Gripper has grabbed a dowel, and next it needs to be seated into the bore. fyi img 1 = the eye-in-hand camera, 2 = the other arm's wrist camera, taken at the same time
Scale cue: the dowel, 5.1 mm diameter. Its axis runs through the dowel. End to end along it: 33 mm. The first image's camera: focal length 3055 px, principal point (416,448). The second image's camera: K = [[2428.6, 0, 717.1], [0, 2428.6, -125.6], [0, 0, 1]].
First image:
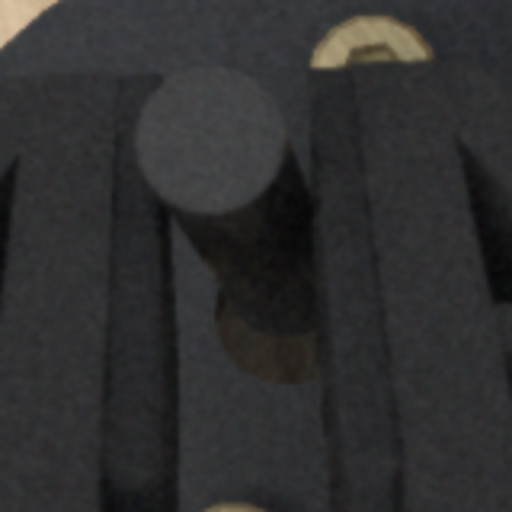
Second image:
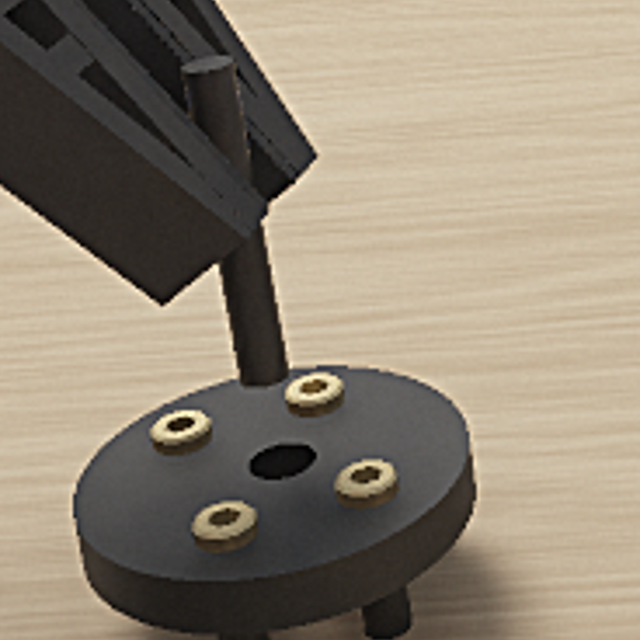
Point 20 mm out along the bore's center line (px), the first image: (289,214)
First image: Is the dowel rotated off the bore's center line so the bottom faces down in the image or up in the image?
Up
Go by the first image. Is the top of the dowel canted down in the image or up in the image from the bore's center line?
Down
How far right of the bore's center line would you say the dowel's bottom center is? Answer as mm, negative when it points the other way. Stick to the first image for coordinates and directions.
-0.2
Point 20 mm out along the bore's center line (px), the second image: (254,285)
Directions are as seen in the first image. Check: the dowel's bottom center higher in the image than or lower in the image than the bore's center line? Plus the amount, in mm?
0.6 mm lower
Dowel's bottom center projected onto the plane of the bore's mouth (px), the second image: (278,459)
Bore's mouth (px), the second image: (282,461)
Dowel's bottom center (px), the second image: (265,377)
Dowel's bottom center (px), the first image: (283,281)
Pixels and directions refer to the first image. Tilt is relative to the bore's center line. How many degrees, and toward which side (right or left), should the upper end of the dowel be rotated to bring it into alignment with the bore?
4° to the right
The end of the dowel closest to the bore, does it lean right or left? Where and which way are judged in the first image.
It leans right.
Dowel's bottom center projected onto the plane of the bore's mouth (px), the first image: (283,324)
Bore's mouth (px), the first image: (287,313)
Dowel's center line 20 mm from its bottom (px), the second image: (230,191)
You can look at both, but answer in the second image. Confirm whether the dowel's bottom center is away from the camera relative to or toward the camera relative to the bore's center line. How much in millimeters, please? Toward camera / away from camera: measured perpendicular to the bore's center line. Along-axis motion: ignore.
0.4 mm away
